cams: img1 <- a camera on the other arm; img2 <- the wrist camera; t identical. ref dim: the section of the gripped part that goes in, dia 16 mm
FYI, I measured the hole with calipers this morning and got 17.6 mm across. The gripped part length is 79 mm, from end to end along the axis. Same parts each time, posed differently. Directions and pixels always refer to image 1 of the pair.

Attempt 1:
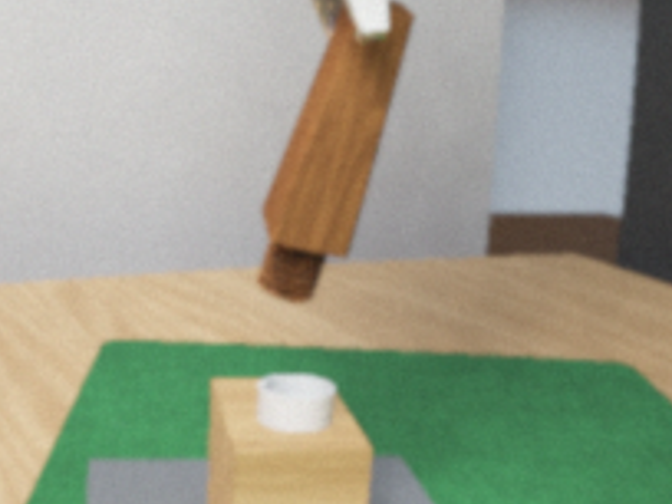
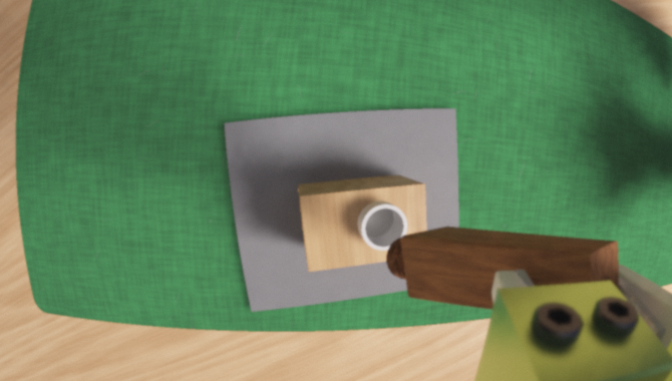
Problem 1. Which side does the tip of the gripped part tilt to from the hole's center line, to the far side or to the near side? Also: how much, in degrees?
14° to the far side
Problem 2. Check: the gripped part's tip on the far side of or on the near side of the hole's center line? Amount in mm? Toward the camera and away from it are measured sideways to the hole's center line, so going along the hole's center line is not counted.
0.6 mm to the near side
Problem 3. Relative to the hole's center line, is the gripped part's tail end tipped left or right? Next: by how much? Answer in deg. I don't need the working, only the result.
15° right
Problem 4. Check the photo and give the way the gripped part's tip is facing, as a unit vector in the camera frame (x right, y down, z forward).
[-0.26, 0.80, 0.54]

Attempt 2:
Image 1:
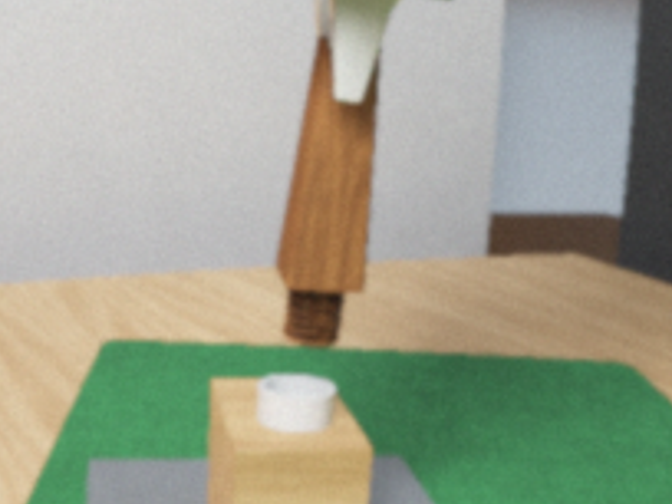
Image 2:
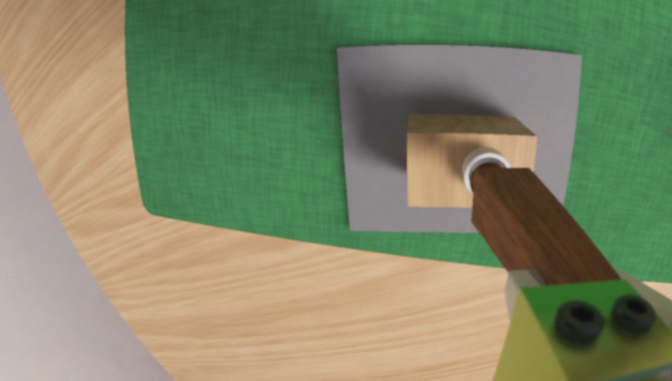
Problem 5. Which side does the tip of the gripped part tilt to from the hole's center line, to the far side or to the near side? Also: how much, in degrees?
5° to the far side
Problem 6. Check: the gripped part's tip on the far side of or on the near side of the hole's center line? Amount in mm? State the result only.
3.3 mm to the far side
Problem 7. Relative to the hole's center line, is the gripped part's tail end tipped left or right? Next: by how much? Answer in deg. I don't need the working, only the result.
4° right
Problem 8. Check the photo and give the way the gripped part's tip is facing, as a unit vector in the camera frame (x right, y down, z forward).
[-0.09, 0.90, 0.42]

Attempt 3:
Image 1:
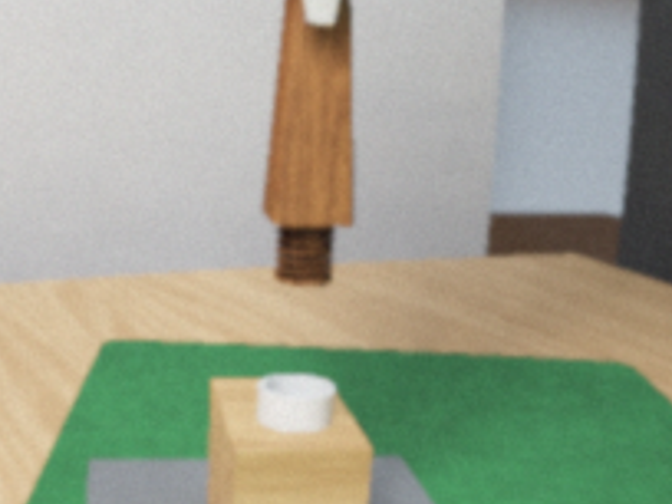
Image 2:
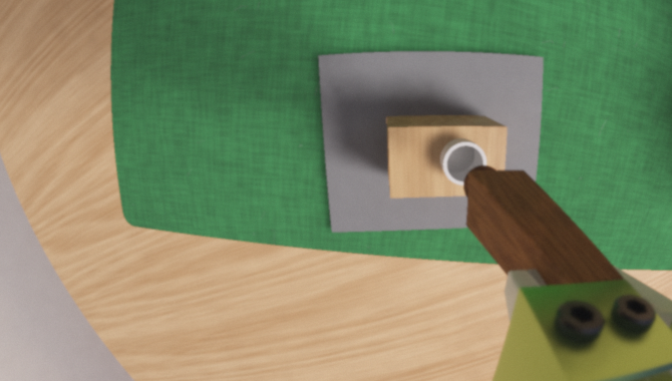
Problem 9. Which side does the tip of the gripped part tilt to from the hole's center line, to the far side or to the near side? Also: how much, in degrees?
2° to the far side
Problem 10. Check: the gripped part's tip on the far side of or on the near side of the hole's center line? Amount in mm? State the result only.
0.0 mm
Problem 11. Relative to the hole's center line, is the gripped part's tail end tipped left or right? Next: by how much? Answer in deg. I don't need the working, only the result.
0°
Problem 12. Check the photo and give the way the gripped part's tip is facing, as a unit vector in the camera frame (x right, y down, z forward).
[-0.03, 0.93, 0.37]

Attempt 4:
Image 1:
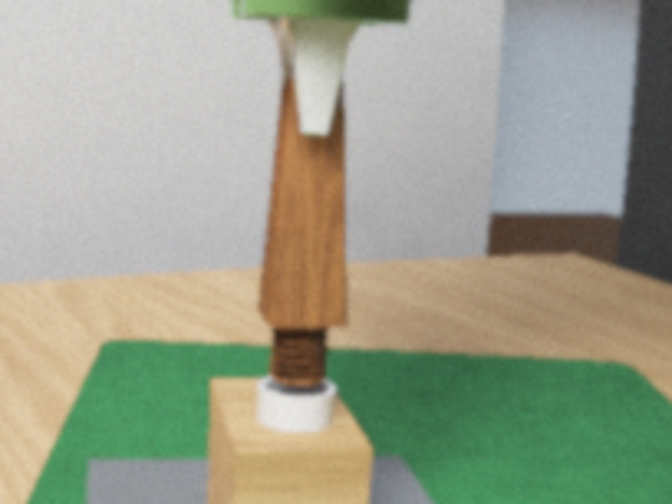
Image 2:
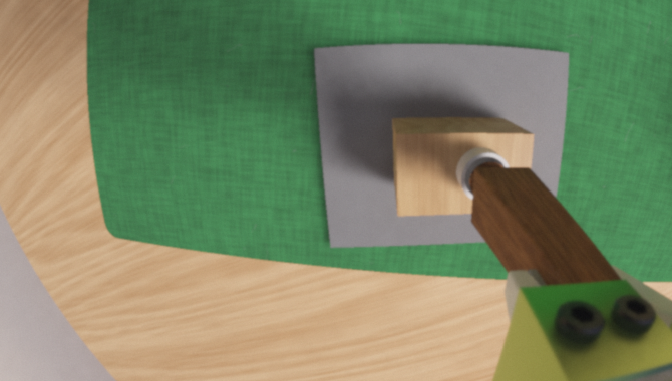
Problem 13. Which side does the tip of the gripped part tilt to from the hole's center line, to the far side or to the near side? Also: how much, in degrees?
0°
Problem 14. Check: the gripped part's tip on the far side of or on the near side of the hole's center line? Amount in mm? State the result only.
0.0 mm
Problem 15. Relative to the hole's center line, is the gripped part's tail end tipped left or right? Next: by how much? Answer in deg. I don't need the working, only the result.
0°
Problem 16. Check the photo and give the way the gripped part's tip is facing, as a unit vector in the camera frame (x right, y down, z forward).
[-0.03, 0.94, 0.33]

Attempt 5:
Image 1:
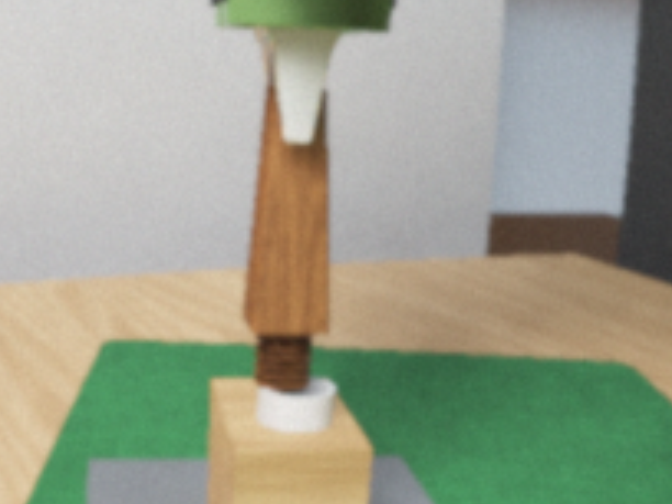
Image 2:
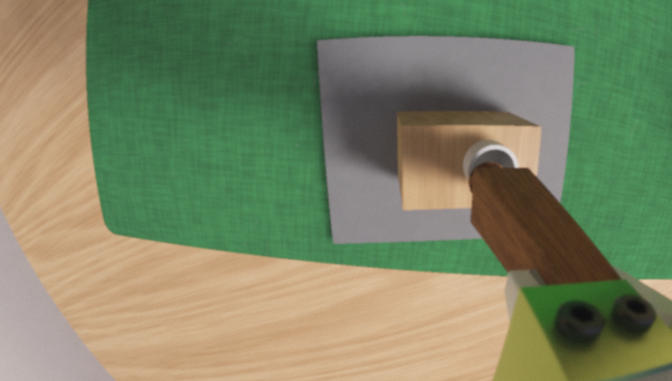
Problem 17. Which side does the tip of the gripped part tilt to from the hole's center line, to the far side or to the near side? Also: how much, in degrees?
0°
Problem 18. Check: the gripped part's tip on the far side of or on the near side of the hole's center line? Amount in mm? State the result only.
1.8 mm to the far side
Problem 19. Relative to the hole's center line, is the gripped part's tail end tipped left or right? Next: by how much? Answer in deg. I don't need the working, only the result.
0°
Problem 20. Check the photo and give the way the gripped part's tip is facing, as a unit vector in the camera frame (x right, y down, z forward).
[-0.03, 0.94, 0.34]

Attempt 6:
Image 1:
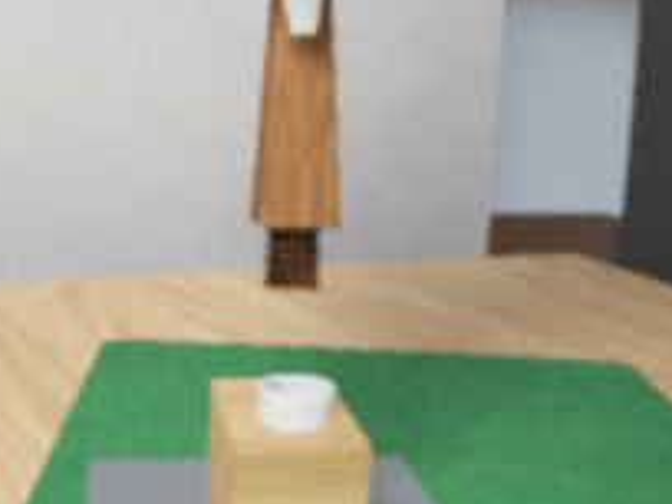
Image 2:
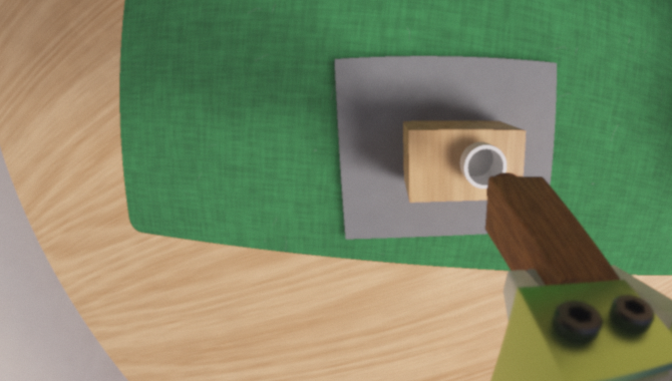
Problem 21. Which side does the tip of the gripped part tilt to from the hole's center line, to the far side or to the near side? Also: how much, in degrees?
6° to the near side
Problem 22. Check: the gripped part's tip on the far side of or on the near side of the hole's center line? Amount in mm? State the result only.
0.9 mm to the near side
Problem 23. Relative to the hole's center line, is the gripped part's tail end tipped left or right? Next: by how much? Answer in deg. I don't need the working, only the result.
1° left
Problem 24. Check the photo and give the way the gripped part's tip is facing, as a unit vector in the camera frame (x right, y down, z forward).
[-0.03, 0.97, 0.23]
